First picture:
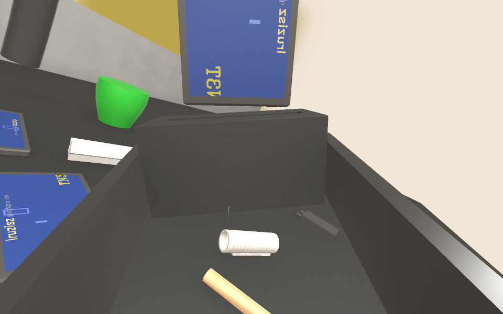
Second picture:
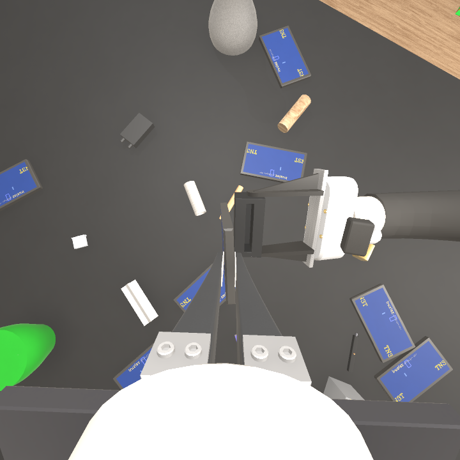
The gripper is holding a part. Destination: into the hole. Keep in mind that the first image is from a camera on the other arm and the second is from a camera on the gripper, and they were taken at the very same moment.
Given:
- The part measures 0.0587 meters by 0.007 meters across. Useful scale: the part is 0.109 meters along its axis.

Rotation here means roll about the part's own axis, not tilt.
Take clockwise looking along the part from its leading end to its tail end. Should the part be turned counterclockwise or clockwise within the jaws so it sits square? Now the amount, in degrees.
Counterclockwise, 4 degrees
